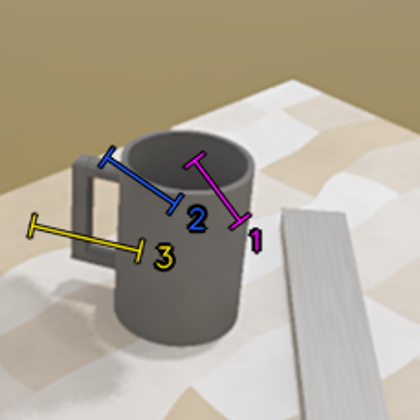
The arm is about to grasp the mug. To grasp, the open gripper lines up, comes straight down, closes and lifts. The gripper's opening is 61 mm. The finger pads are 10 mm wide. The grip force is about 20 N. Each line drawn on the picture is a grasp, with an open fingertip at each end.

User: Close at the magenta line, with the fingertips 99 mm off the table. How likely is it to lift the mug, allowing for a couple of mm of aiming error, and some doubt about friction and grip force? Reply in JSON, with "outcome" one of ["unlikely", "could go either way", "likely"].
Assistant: {"outcome": "unlikely"}
